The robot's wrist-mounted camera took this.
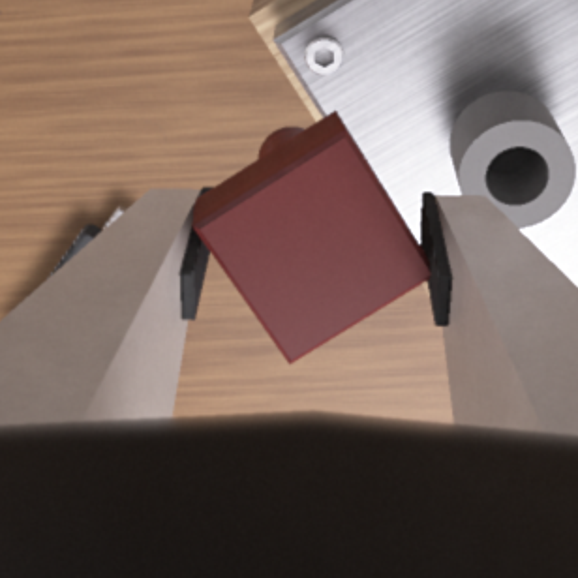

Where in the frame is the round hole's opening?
(517, 176)
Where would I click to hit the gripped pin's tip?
(291, 159)
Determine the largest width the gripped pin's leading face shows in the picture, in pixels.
68 px
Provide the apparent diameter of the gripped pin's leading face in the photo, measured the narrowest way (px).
66 px
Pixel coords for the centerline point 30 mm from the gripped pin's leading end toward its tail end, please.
(310, 225)
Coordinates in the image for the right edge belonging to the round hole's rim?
(549, 170)
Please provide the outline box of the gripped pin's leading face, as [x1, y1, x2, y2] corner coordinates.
[258, 126, 325, 192]
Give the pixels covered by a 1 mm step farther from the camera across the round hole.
6.5
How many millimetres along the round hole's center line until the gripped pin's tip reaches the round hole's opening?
13 mm
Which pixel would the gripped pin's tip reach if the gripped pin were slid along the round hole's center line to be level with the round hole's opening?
(294, 126)
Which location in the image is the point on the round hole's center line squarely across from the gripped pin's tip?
(532, 213)
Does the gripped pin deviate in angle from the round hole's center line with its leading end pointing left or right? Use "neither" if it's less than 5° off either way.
Left
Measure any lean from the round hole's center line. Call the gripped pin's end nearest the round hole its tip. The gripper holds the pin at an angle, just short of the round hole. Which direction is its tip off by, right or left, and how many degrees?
Left, 7 degrees
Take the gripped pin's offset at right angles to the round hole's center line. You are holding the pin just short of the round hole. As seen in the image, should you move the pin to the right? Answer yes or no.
Yes
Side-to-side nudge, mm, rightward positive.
29 mm
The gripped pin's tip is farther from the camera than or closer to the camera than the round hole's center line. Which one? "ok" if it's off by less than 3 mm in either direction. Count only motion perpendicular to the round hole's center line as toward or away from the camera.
Closer
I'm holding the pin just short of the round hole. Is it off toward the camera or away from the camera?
It's off toward the camera.
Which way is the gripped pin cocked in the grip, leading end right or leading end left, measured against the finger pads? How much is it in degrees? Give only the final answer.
Left, 5°
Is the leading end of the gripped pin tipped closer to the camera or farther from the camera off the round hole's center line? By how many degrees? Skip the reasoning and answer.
Farther, 7°
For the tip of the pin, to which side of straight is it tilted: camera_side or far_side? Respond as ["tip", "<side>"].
["tip", "far_side"]
